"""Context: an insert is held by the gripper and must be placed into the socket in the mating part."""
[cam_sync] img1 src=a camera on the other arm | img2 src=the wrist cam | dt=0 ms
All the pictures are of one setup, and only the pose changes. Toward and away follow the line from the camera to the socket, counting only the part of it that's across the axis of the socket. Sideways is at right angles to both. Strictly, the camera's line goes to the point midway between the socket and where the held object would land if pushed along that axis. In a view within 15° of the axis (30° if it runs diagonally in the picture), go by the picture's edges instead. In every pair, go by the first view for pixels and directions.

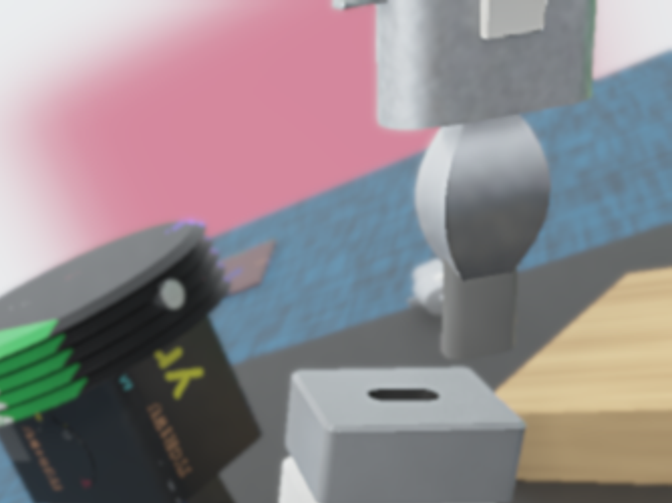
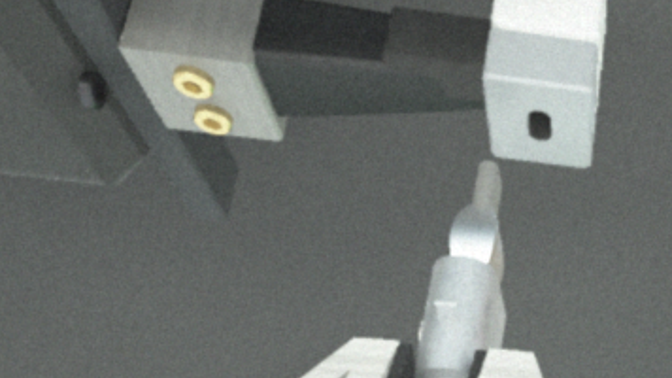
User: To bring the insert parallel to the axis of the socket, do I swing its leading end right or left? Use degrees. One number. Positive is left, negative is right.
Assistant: 7.4

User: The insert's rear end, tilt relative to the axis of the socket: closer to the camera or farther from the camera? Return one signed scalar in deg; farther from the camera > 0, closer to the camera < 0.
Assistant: -2.9

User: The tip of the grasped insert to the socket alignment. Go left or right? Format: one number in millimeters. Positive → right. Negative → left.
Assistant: -5.2

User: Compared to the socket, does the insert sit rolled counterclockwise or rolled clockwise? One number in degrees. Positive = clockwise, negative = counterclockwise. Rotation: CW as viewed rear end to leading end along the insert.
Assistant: -4.2

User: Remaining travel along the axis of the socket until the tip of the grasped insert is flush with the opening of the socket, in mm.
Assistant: 5.9 mm

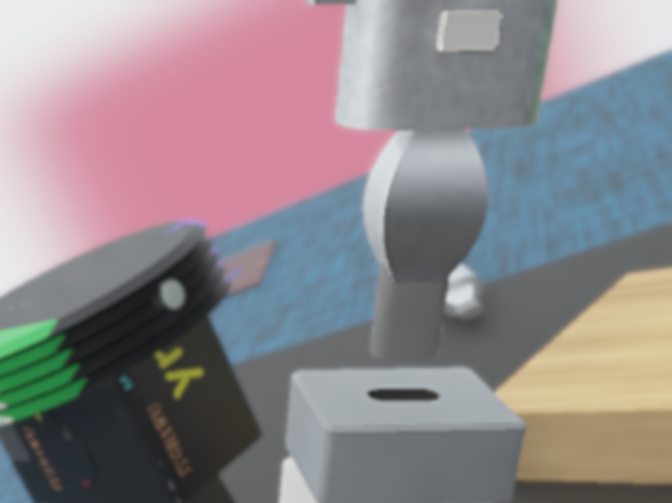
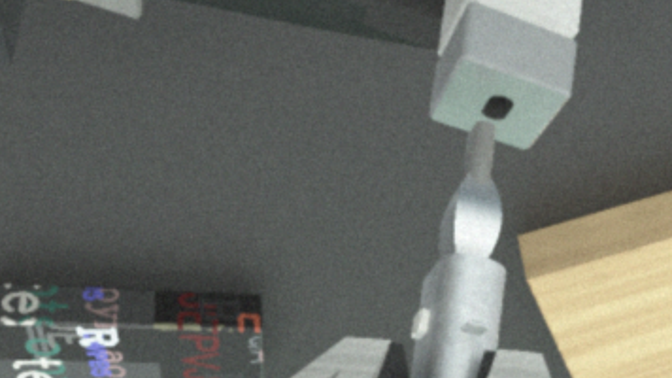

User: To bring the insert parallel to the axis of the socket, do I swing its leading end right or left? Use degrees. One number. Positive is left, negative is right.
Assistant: 0.2

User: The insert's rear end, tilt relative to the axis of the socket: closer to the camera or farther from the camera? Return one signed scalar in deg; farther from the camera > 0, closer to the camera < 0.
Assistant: 0.3

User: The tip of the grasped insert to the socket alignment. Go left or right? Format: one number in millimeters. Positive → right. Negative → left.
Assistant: 0.4

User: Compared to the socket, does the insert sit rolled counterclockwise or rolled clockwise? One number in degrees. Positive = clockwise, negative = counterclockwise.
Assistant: -0.5

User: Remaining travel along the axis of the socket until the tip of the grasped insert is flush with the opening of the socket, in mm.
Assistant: 4.2 mm

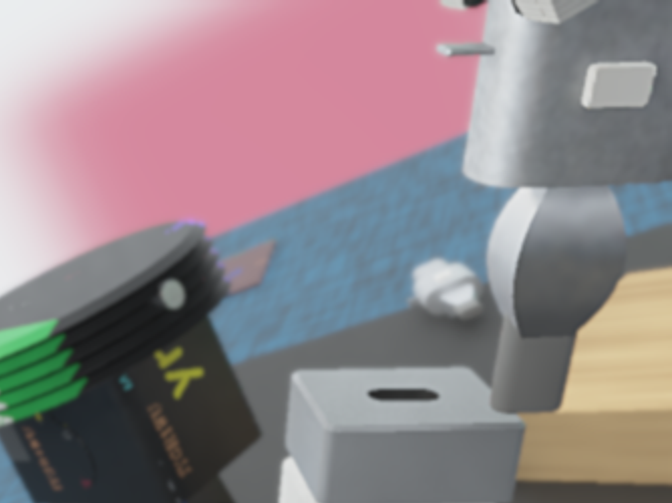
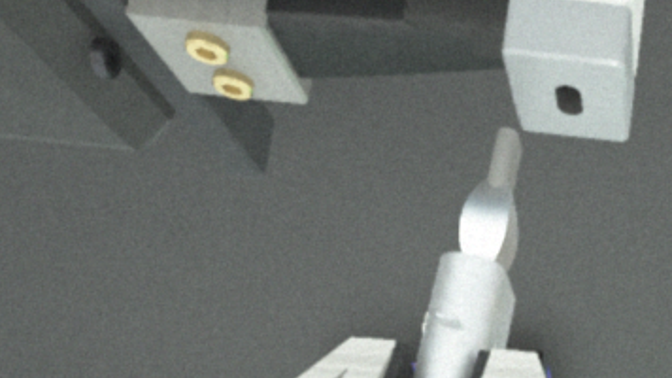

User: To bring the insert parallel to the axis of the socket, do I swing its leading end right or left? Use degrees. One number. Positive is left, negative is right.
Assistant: 0.0

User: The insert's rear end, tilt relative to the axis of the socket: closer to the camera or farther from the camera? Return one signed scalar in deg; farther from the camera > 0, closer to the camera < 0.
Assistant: -4.0

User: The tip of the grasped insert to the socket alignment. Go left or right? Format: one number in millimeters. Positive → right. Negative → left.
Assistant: -9.3

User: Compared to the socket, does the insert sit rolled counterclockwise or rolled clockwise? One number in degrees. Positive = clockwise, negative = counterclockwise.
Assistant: -0.1

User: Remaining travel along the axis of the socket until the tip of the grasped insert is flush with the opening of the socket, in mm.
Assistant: 1.8 mm

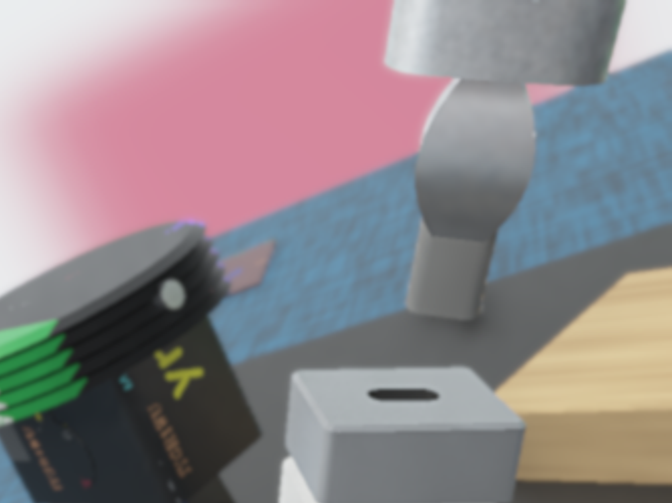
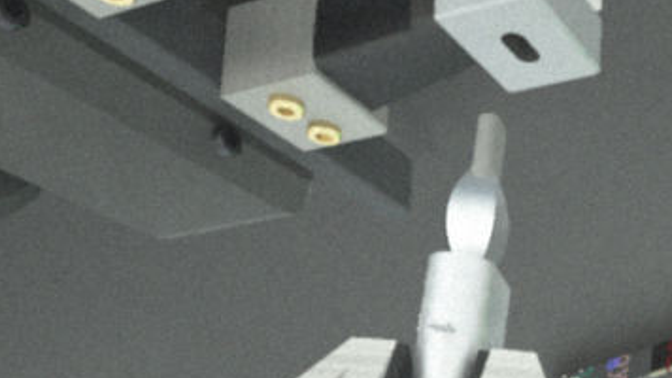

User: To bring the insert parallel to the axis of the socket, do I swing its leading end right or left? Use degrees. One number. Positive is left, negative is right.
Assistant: -2.9

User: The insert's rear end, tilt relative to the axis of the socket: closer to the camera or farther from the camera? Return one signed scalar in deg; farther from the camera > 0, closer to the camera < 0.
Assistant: -6.0

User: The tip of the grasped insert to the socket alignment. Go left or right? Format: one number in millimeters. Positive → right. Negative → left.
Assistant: -2.0

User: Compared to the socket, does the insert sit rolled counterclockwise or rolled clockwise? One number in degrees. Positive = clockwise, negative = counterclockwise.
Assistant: 20.5

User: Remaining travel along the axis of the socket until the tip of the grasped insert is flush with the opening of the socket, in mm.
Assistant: 8.5 mm

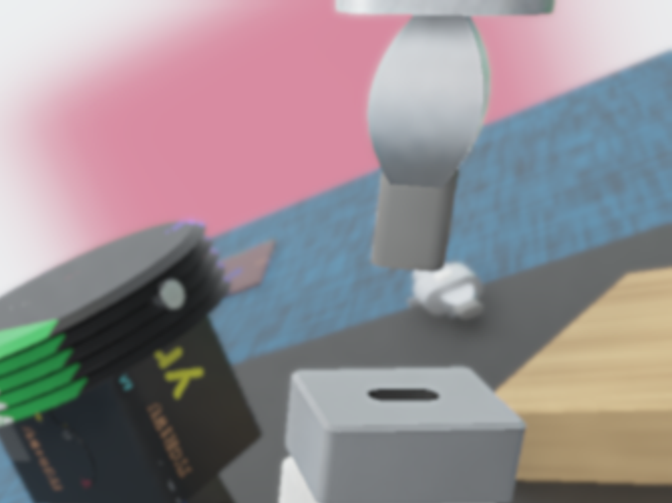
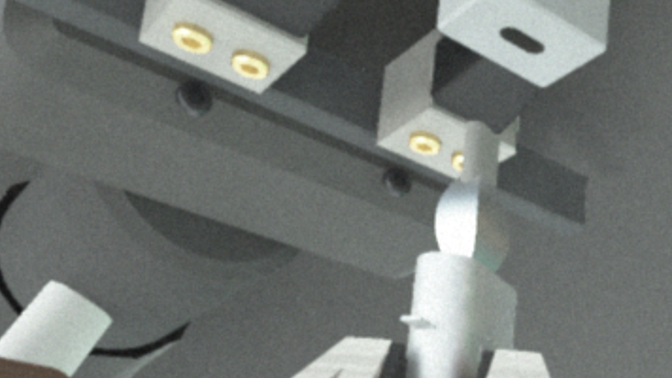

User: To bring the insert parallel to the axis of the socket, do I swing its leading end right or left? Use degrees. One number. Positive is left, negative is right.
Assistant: 0.0

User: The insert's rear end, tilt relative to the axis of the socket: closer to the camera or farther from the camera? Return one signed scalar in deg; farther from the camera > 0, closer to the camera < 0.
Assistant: 0.0

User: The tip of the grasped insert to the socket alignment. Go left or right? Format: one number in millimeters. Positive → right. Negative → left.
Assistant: 1.1

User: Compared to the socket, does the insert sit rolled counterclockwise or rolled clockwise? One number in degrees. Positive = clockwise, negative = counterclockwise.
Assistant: 26.9

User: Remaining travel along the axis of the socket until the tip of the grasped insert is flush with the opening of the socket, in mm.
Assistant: 12.0 mm
